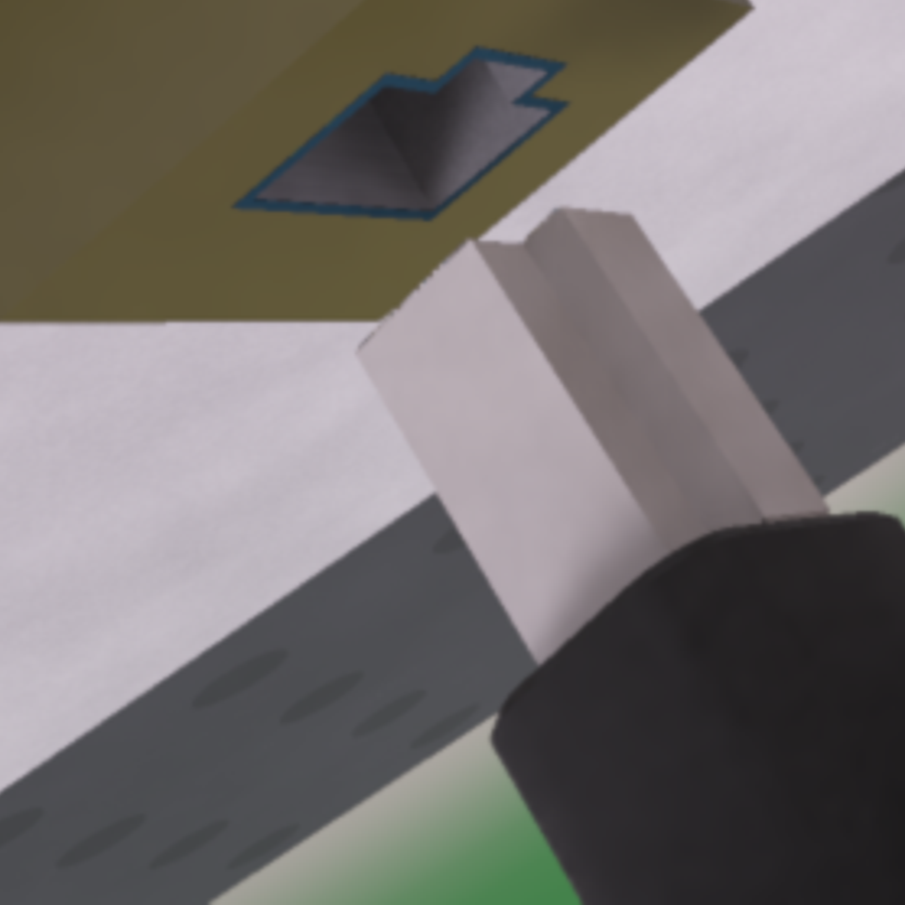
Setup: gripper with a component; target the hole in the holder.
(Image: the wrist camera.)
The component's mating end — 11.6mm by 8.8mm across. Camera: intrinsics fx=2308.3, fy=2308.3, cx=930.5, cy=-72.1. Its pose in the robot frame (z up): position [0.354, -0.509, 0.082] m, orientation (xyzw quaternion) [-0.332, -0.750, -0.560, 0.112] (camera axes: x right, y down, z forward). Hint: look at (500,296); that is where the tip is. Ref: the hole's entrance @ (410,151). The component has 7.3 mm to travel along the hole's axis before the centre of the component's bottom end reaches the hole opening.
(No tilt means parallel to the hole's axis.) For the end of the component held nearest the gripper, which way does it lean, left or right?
right
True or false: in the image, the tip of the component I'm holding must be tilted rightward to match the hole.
True
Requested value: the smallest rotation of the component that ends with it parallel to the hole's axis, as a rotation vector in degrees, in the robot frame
[-3, 4, 0]
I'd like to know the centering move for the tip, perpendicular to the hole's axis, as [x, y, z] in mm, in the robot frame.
[0.2, -0.1, 0.0]
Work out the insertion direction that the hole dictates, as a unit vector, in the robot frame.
[0.00, 0.00, -1.00]
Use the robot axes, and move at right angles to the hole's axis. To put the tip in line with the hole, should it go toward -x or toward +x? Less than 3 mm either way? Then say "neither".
neither
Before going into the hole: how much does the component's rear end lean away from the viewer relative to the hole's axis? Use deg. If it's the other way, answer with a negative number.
-5
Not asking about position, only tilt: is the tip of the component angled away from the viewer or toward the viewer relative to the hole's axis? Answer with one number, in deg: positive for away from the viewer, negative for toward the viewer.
5
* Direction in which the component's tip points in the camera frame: [-0.57, -0.71, 0.41]
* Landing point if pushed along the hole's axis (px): (415,148)
